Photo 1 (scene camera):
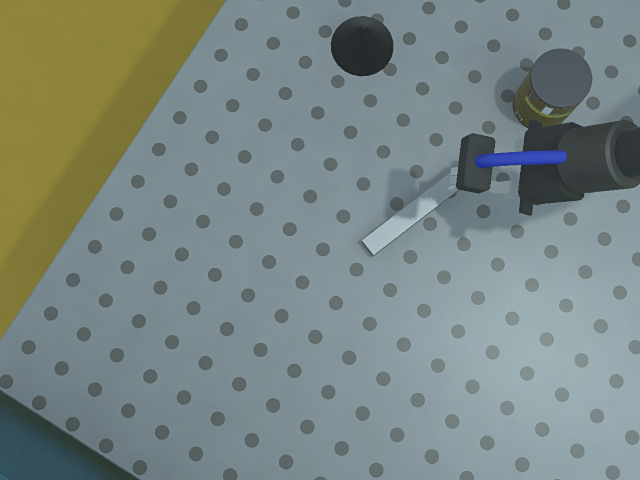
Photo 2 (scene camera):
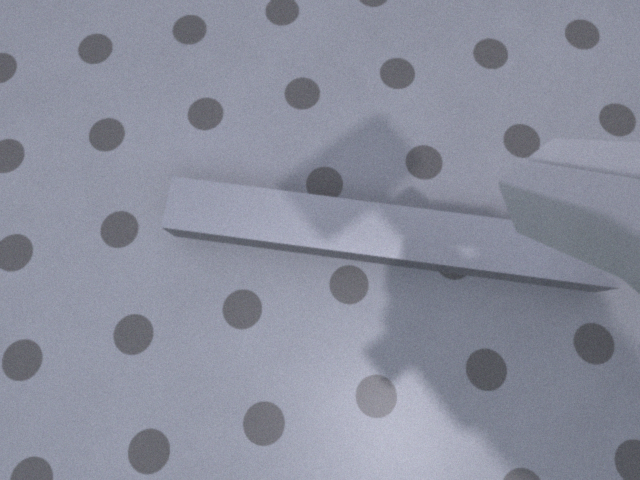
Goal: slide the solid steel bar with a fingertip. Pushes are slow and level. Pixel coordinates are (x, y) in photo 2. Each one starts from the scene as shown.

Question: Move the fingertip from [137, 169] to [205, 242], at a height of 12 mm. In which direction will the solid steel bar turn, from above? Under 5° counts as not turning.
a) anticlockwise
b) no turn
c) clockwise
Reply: a

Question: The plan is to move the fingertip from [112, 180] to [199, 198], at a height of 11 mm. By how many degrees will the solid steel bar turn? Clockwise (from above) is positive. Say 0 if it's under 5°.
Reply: 0
